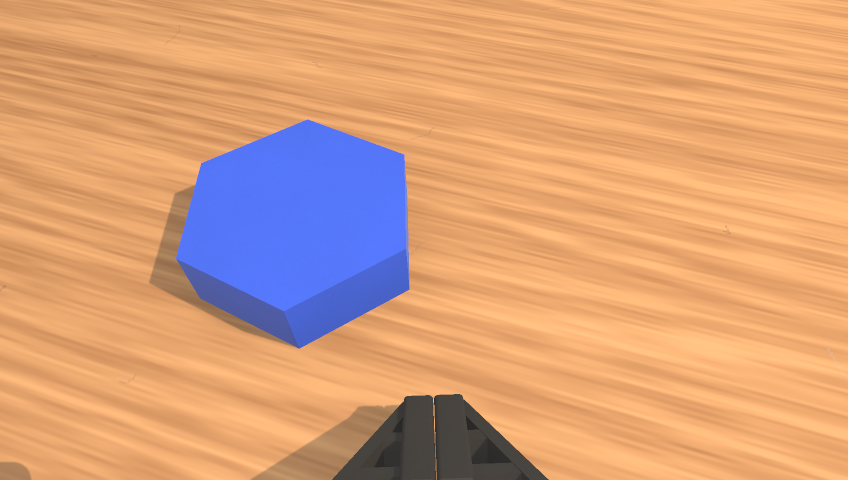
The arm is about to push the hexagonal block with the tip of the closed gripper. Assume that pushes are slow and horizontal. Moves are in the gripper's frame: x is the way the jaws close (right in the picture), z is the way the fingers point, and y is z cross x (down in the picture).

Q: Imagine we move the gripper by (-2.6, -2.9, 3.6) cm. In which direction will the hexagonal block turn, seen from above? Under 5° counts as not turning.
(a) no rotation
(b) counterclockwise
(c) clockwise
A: a

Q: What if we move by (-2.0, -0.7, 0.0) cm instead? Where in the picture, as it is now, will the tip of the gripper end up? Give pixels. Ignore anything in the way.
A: (343, 396)
